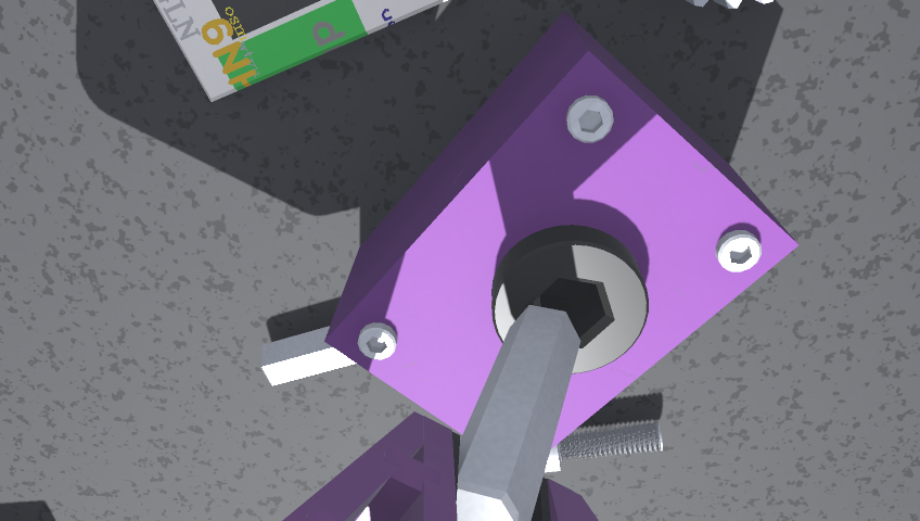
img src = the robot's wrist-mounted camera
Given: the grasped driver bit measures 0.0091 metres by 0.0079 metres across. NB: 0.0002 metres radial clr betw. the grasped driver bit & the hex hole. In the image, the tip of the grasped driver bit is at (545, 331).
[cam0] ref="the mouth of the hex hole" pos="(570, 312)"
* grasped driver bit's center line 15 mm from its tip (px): (518, 408)
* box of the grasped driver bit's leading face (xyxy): [517, 307, 574, 355]
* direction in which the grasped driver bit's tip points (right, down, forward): [0.30, -0.47, 0.83]
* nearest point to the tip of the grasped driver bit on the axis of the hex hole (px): (571, 320)
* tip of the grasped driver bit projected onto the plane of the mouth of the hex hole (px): (544, 323)

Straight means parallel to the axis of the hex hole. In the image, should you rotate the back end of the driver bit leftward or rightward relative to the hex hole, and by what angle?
Rightward, 15°

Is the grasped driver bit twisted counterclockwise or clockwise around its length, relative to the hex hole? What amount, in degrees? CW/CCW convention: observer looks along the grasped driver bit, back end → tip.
8° counterclockwise

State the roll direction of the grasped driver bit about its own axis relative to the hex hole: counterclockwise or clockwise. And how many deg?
8° counterclockwise

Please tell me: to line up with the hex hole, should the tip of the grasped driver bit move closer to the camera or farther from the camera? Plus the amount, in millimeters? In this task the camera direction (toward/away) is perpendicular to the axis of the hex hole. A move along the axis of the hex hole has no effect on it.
1.1 mm closer

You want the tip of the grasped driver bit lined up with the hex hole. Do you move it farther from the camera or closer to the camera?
closer

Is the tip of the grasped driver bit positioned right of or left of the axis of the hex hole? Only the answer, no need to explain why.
left
